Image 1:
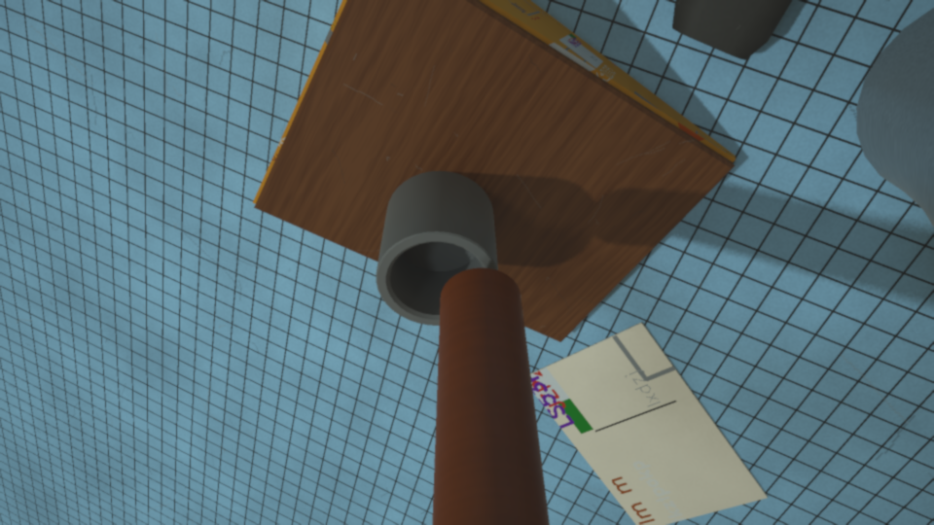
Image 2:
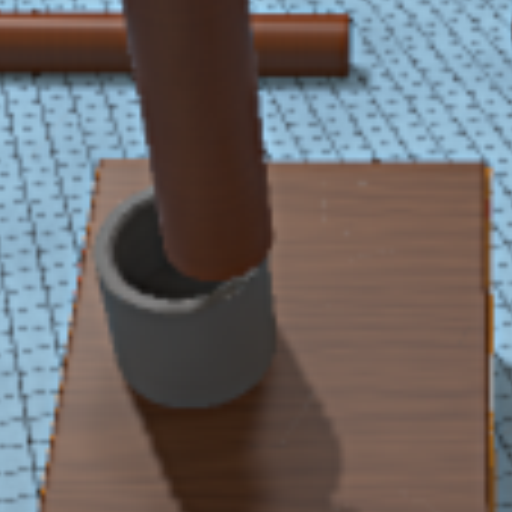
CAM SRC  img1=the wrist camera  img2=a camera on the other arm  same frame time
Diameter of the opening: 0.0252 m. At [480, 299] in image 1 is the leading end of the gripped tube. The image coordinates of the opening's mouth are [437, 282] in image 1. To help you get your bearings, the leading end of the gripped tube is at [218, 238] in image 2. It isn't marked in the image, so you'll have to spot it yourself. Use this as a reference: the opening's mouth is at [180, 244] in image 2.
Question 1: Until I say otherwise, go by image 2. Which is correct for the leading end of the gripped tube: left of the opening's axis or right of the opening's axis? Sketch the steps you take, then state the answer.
Tip at [218, 238], opening at [180, 244]
Gap along the axis ≈ 10.8 mm
Pushed straight in, it lands at [223, 275]
Its miss has a component of 38.5 px right
Scale that way ≈ 5.44 px/mm
Offset = 38.5 / 5.44 = 7.1 mm
Answer: Right
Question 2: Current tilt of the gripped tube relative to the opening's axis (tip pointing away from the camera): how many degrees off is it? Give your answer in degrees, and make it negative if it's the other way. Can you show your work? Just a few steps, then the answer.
If it were straight, the gripped tube would be seen about 40° from end-on
It's seen about 40° from end-on
Its rear end leans 40 - 40 = 0°
Answer: 0
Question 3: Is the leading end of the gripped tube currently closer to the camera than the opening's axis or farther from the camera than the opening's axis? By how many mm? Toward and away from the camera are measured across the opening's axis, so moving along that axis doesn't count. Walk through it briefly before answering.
Image 2: tip at [218, 238], opening at [180, 244]
Image 1: tip at [480, 299], opening at [437, 282]
Let g be the gap along the axis, d the offset away from image 2's camera, and s the offset to the right in image 2
s ≈ 7.1 mm
In image 2 it looks -0.1 mm out along the axis: 0.64 g + 0.76 d - 0.01 s = -0.1
In image 1 it looks 3.6 mm out along the axis: 0.65 g - 0.2 d - 0.74 s = 3.6
Solving: g = 10.8 mm, d = -9.1 mm
Answer: Closer, 9.1 mm
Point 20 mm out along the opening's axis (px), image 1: [435, 337]
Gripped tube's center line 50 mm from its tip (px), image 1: [488, 485]
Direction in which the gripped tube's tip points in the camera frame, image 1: [-0.01, -0.62, 0.79]
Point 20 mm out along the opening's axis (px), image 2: [168, 172]
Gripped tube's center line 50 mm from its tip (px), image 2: [190, 37]
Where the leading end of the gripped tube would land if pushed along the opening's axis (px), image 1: [479, 271]
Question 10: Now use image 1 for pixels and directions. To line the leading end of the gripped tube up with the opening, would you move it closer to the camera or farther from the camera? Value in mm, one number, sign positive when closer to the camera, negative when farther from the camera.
-3.8
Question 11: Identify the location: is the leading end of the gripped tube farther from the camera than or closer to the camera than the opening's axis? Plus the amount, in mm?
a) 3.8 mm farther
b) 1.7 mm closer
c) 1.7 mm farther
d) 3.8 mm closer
d
